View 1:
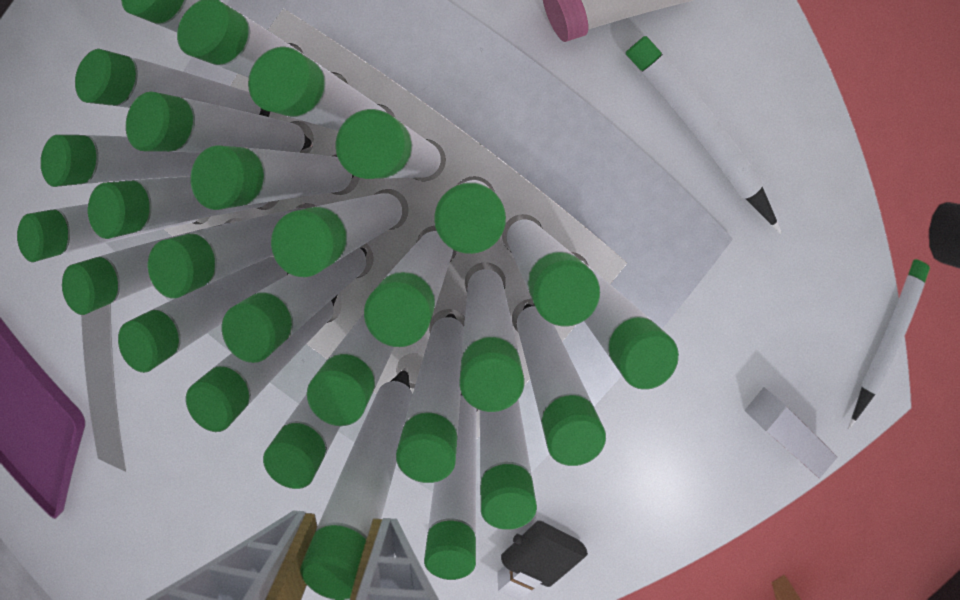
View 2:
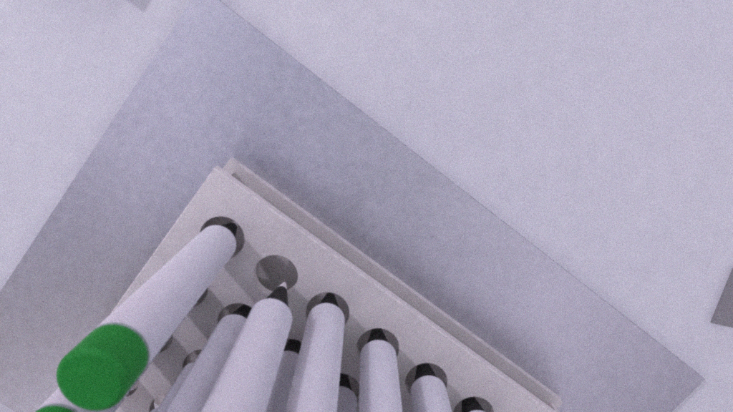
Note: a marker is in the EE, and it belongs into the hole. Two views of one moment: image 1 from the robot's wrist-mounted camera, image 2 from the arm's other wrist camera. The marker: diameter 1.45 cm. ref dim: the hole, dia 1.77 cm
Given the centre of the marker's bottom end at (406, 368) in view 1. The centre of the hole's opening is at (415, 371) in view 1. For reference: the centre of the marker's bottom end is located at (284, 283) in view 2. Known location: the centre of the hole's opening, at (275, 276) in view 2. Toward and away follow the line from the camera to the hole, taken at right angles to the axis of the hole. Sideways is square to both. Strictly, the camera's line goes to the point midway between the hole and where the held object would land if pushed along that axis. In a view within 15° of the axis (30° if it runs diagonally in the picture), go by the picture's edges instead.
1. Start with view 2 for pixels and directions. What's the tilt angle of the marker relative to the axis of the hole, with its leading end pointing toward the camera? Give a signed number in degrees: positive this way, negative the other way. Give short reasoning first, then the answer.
Leading end at (284, 283)
50 mm back along its center line: (260, 345)
If it were straight, that would be at (260, 344)
The difference has a component of 1.6 px away from the camera
At about 2.99 px/mm, that's 1.6 / 2.99 = 0.5 mm
Its back end leans asin(0.5 / 50) = 1° that way, so its leading end points toward the camera
=> 1
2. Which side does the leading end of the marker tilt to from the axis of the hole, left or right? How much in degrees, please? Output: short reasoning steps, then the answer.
Leading end at (284, 283)
50 mm back along its center line: (260, 345)
If it were straight, that would be at (260, 344)
The difference has a component of 0.9 px right
At about 3.29 px/mm, that's 0.9 / 3.29 = 0.3 mm
Its back end leans asin(0.3 / 50) = 0° that way
=> 0 deg
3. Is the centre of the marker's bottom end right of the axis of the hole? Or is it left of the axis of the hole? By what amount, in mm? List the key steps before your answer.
Leading end at (284, 283), hole at (275, 276)
Gap along the axis ≈ 2.3 mm
Pushed straight in, it lands at (285, 281)
Its miss has a component of 11.0 px right
Scale that way ≈ 2.52 px/mm
Offset = 11.0 / 2.52 = 4.4 mm
=> Right, 4.4 mm
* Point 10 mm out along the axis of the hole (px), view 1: (412, 380)
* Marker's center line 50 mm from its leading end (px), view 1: (386, 421)
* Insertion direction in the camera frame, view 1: [0.00, -0.25, 0.97]
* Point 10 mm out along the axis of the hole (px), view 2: (271, 285)
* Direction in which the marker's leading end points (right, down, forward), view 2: [0.00, -0.24, 0.97]
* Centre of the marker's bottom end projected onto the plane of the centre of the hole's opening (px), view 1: (406, 366)
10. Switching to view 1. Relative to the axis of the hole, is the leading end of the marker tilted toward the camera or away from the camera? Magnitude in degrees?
Away, 1 deg
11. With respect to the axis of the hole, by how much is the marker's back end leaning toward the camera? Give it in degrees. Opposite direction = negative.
1
